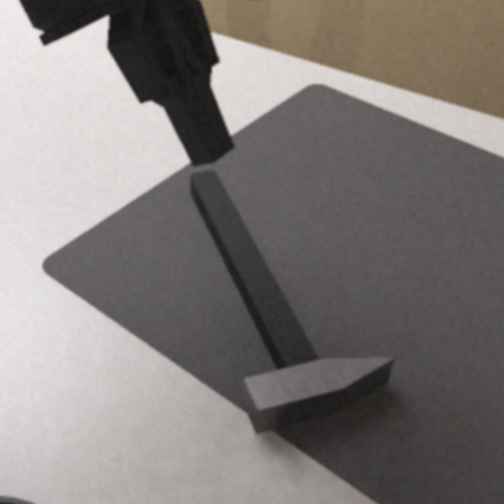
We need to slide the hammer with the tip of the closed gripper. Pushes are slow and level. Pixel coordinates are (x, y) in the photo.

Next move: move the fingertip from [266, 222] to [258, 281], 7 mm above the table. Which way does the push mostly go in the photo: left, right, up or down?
down

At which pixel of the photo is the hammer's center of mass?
[298, 372]

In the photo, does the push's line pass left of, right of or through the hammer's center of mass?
Left of it

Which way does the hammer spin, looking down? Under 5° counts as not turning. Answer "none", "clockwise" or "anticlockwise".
anticlockwise
